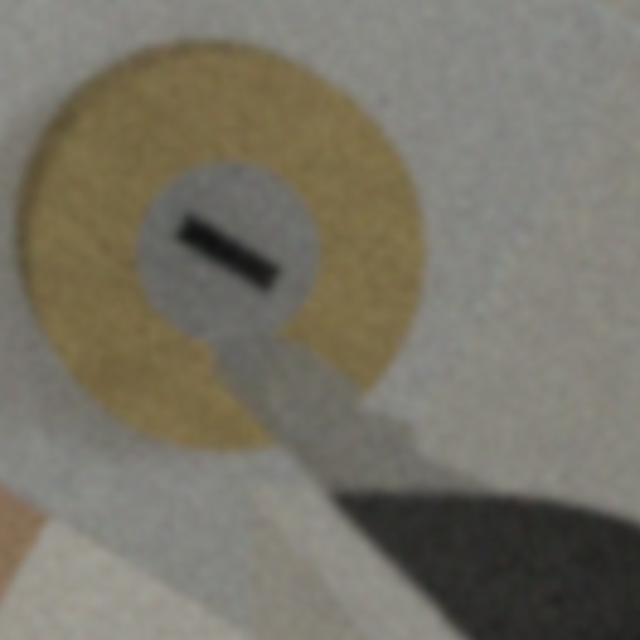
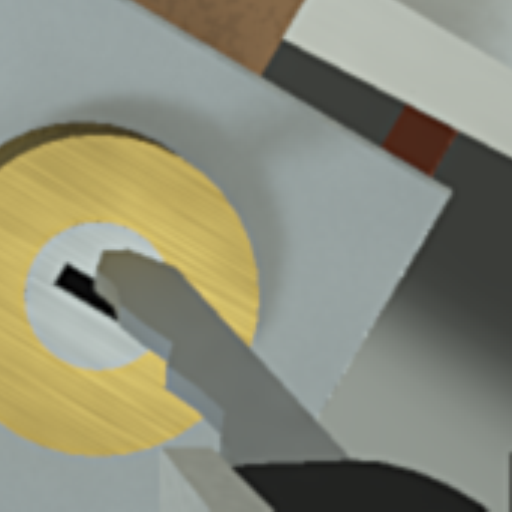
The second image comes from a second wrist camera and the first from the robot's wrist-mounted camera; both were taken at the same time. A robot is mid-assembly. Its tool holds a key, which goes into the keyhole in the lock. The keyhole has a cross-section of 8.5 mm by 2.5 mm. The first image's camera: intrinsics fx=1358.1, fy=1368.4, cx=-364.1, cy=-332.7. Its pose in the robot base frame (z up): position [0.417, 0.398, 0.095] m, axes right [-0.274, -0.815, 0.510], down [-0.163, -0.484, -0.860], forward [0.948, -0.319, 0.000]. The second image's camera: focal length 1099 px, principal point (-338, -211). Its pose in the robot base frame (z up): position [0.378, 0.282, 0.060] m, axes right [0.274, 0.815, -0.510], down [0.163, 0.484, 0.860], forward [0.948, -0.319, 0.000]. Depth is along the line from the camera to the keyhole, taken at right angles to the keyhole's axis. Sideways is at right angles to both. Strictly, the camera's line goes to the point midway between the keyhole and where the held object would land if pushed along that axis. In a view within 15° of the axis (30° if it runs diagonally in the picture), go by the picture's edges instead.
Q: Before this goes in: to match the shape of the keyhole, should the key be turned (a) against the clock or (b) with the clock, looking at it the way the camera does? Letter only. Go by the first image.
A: b

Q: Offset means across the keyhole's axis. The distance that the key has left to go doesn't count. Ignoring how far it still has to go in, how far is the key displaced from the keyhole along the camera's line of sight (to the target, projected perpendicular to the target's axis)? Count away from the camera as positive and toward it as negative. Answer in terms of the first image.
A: +3.8 mm

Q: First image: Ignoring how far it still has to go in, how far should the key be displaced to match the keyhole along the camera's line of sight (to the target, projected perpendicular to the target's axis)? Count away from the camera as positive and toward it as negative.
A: -3.8 mm

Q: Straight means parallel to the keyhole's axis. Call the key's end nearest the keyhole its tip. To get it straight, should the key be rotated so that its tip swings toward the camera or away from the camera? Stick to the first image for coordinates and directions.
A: Toward the camera

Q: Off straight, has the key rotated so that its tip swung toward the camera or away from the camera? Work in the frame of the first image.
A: Away from the camera
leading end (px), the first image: (251, 347)
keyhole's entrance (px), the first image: (227, 252)
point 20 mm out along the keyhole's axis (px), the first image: (368, 391)
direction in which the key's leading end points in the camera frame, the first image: [0.06, 0.14, 0.99]
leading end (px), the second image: (115, 259)
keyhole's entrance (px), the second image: (98, 295)
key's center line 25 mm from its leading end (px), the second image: (284, 463)
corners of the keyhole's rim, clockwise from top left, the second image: (66, 261), (143, 307), (130, 330), (52, 284)
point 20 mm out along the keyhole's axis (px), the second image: (201, 416)
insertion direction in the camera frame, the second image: [0.00, 0.00, 1.00]
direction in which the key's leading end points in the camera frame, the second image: [-0.06, -0.14, 0.99]
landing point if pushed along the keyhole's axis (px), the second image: (97, 241)
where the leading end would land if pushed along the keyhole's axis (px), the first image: (228, 320)
